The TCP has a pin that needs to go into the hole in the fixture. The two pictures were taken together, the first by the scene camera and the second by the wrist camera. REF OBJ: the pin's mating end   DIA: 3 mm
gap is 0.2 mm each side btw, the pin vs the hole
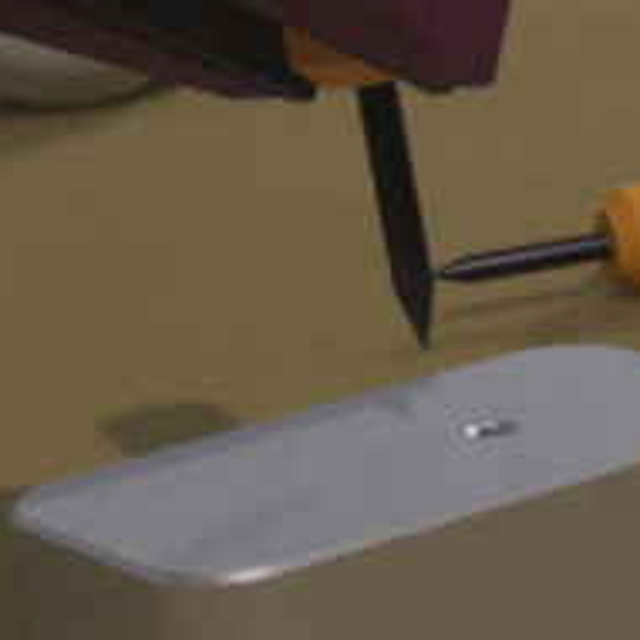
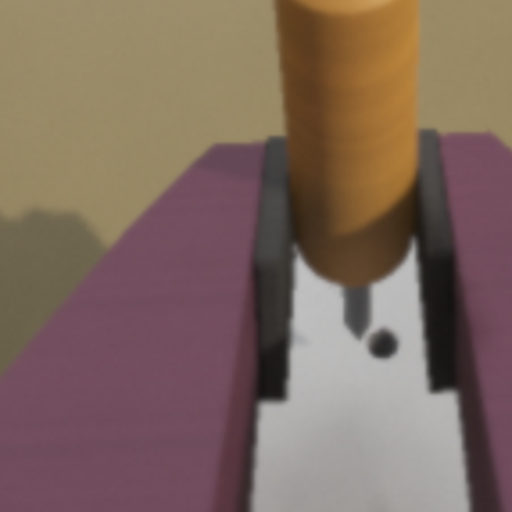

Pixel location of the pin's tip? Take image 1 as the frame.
[425, 347]

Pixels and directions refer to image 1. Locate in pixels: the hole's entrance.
[494, 429]

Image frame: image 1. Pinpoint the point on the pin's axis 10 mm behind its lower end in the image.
[400, 213]

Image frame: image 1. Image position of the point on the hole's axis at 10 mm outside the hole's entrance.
[479, 297]

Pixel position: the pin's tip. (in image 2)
[359, 339]

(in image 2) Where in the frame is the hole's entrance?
[383, 343]

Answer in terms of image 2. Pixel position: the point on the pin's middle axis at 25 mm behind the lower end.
[354, 213]

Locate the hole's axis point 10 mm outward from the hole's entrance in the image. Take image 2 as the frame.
[390, 297]

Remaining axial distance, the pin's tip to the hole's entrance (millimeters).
6.6 mm

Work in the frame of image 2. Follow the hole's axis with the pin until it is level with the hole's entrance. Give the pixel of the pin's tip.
[354, 368]

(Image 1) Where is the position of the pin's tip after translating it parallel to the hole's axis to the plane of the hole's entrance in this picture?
[435, 435]

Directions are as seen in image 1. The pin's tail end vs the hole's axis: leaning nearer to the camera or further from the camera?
Further

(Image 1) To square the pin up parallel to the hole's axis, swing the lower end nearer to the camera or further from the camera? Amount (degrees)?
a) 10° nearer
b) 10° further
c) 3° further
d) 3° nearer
c

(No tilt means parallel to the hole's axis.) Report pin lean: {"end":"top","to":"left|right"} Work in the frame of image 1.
{"end":"top","to":"left"}

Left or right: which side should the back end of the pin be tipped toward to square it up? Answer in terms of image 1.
Right

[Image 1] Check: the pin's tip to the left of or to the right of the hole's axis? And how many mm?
4.3 mm left

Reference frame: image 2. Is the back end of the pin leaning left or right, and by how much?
Left, 5°

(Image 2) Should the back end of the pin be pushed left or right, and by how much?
Right, 5°
